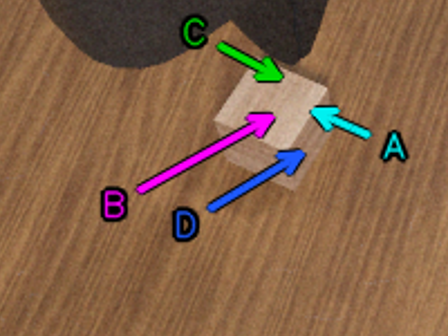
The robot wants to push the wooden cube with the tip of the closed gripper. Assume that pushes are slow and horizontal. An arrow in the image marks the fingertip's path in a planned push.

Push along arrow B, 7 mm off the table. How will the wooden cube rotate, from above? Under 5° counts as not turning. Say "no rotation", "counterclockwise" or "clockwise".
clockwise
